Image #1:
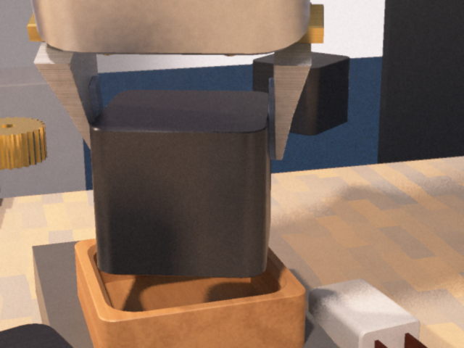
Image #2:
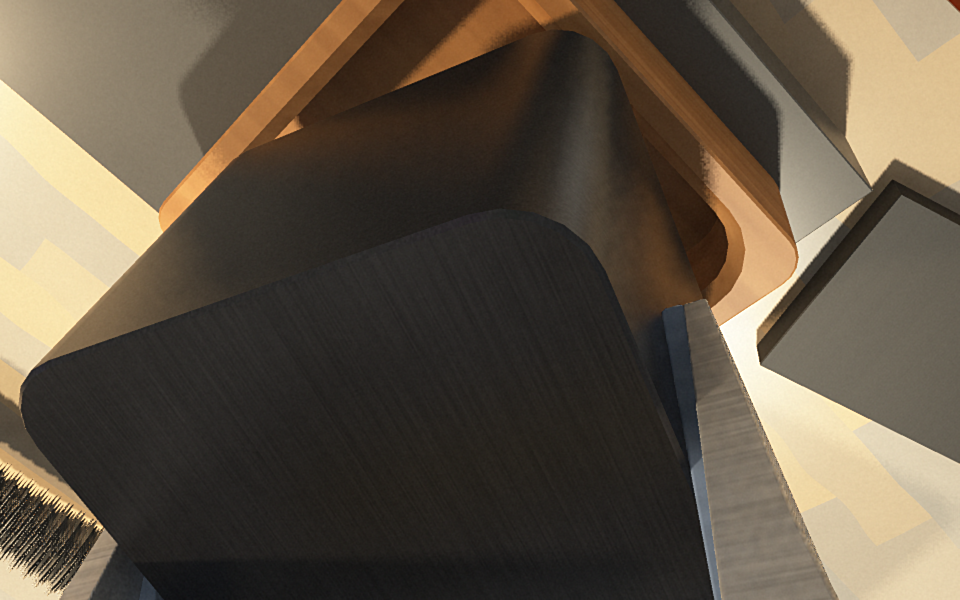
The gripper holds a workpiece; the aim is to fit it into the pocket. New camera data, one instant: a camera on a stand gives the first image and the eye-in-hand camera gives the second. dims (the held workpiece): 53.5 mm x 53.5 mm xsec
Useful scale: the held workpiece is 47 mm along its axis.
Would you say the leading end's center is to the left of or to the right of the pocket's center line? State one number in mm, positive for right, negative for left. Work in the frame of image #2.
3
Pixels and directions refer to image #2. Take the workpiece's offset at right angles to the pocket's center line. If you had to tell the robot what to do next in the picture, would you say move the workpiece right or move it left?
I'd say move it left.
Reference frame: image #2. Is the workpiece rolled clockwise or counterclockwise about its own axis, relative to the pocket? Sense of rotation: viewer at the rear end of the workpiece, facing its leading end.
clockwise
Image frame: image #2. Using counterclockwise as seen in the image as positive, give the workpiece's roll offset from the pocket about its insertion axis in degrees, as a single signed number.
-21
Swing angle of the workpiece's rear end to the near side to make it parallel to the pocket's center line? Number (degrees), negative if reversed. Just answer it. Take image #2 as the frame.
0
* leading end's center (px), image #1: (189, 243)
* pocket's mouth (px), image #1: (183, 265)
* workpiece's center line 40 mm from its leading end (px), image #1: (186, 128)
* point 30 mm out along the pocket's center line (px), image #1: (181, 181)
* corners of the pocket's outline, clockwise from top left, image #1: (89, 244), (237, 227), (288, 288), (115, 312)
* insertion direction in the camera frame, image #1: [0.01, 0.95, 0.31]
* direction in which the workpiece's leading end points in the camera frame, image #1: [0.01, 0.95, 0.31]
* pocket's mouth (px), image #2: (463, 243)
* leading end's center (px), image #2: (474, 278)
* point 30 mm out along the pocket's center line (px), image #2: (420, 368)
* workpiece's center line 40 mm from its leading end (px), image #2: (410, 490)
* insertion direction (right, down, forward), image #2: [0.15, -0.52, 0.84]
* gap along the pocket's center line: 9 mm
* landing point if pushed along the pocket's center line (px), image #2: (483, 247)
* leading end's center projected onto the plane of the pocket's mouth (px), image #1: (189, 267)
